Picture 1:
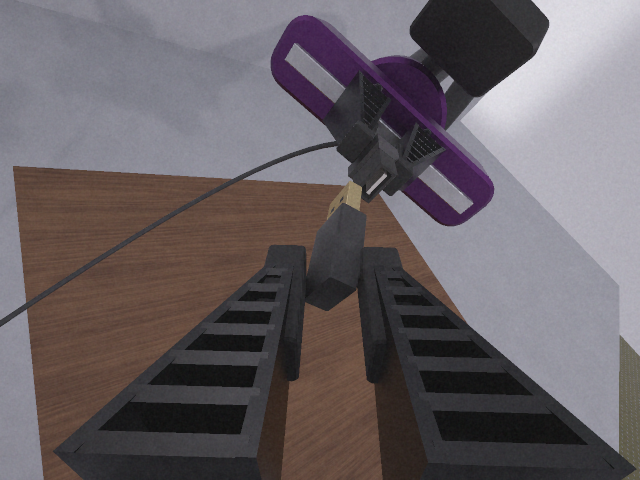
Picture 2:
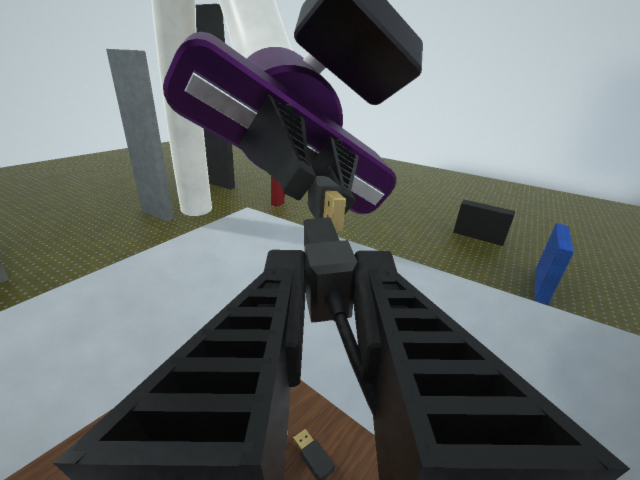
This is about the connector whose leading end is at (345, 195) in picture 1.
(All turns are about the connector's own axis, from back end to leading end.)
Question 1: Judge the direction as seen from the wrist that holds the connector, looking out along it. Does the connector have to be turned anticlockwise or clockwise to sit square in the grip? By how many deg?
28 degrees anticlockwise

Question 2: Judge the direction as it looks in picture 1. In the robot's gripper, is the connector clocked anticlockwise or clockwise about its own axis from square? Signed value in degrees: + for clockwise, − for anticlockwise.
28

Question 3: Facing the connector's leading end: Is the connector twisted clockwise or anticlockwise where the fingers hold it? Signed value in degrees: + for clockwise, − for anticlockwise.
-28
